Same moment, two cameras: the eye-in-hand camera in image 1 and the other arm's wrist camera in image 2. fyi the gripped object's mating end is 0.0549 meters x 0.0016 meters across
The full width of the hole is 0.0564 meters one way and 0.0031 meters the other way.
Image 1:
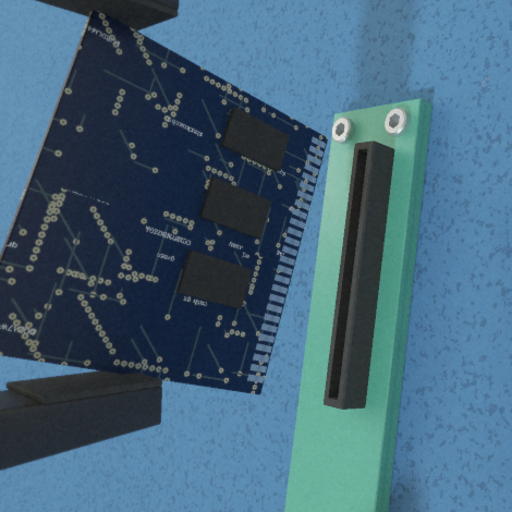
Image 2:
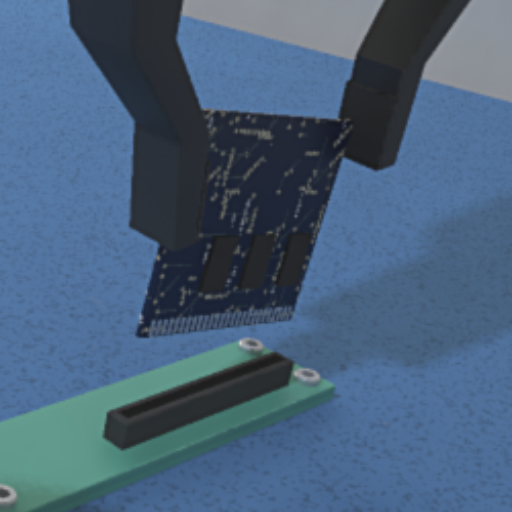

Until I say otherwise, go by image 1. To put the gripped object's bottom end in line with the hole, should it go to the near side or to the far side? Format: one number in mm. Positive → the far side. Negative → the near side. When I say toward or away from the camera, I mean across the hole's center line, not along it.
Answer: -0.7

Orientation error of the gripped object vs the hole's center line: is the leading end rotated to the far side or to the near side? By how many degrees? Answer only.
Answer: 3° to the near side

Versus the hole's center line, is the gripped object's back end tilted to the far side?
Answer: yes

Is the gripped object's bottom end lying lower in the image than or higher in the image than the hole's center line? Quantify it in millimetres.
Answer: 0.3 mm higher

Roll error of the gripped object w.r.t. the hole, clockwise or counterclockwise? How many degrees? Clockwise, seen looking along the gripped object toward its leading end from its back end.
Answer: 1° clockwise

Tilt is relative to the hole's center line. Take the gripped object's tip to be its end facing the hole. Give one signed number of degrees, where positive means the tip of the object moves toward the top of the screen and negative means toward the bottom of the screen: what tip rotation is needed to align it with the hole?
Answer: 8

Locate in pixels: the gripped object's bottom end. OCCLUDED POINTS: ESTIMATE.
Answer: (294, 260)

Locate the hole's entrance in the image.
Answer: (348, 271)

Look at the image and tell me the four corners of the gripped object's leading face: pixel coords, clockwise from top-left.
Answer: (323, 142), (327, 141), (262, 391), (257, 390)

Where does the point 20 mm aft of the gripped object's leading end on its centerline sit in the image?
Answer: (208, 230)

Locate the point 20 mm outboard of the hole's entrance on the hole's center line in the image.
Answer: (275, 259)

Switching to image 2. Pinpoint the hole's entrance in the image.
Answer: (206, 384)

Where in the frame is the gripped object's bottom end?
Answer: (218, 327)

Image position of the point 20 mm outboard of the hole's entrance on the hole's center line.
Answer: (224, 309)

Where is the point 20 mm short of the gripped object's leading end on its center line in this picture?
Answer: (242, 245)

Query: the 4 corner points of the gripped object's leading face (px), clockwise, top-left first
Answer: (137, 335), (283, 318), (289, 320), (142, 338)

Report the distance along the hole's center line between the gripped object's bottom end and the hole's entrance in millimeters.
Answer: 14.8 mm

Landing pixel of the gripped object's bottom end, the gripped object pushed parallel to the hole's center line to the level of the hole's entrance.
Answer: (205, 382)

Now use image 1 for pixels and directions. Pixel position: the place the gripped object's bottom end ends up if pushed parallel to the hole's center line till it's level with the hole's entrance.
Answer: (346, 269)

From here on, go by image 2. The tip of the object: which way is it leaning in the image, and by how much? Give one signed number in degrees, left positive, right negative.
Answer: 3°

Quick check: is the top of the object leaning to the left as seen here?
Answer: No.
